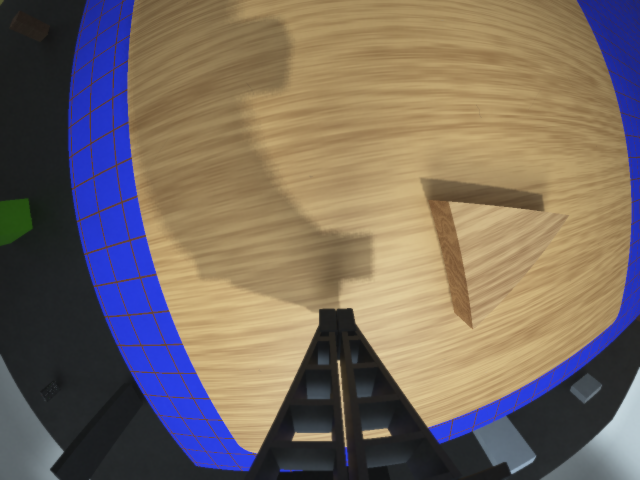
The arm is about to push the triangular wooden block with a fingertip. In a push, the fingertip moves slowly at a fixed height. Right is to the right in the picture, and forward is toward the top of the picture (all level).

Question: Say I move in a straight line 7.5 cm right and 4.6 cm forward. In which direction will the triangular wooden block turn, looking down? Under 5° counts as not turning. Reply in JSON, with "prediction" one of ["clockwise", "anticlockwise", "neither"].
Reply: {"prediction": "clockwise"}

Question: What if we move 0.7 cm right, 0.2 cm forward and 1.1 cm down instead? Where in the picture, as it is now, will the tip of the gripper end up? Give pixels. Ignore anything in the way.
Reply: [347, 311]
